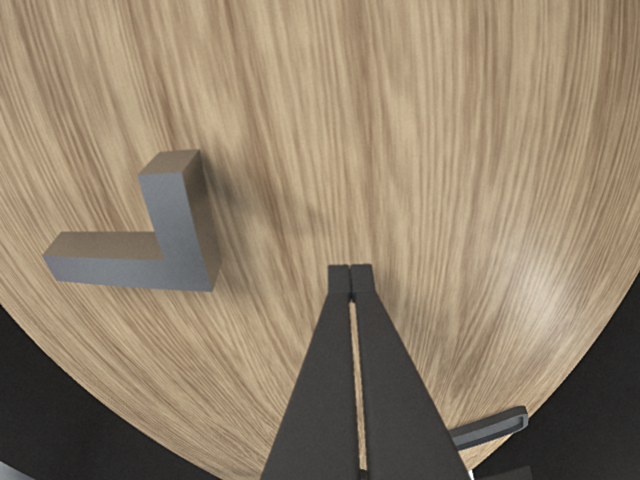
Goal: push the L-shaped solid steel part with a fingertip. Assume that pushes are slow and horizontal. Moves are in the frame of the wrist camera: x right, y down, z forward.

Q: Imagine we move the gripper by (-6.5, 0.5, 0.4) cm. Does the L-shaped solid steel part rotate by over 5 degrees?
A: Yes

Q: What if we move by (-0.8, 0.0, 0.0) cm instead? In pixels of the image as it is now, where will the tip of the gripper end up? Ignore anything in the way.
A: (330, 270)

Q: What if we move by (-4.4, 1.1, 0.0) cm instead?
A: (244, 294)
